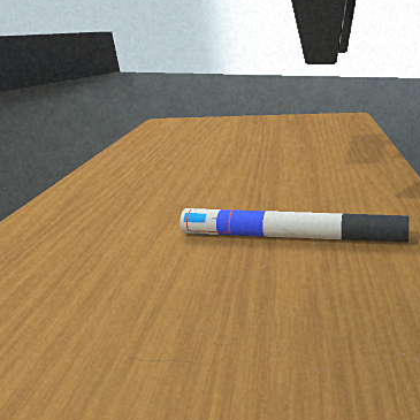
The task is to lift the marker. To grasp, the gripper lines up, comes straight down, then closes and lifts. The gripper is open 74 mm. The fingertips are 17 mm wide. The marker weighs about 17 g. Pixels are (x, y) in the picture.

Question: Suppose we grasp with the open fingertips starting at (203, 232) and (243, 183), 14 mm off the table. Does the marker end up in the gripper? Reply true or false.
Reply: false
